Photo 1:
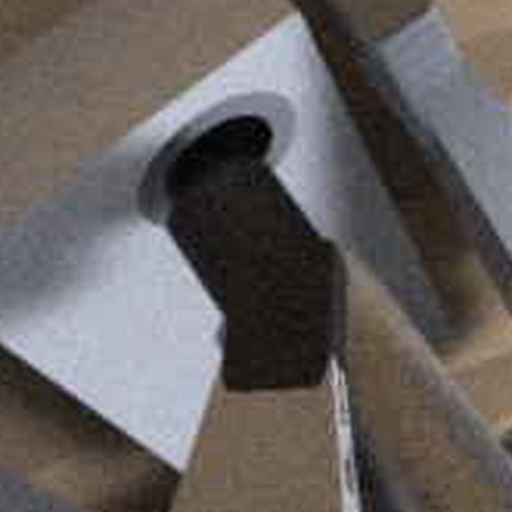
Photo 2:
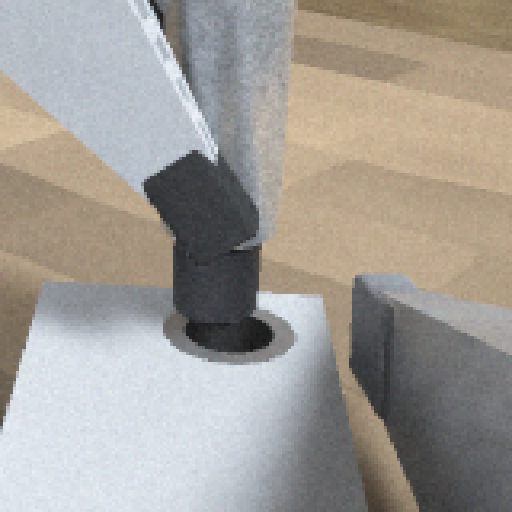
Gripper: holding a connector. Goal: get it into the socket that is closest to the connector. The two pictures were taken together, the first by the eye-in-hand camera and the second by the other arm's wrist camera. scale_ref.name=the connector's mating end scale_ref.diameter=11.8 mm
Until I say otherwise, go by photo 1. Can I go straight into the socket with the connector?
No. Swing the connector's rear end 5 degrees nearer to the camera, pivoting on its tip. Move the connector 2.2 mm to the right and 1.2 mm further from the camera. Then push it straight in.

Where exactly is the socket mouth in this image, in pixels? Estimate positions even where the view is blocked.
[219, 161]

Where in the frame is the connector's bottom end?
[209, 186]

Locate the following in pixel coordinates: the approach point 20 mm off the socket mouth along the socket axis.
[330, 306]

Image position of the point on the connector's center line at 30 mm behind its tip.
[384, 436]

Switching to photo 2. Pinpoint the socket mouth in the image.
[229, 331]

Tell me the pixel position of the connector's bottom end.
[214, 311]

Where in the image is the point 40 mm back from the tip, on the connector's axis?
[229, 29]

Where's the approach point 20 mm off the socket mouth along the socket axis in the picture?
[241, 196]

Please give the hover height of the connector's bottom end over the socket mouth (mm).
2.4 mm

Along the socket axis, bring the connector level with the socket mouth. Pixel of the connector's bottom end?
[213, 327]

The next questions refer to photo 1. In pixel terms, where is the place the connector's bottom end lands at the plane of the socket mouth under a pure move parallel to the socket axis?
[197, 169]
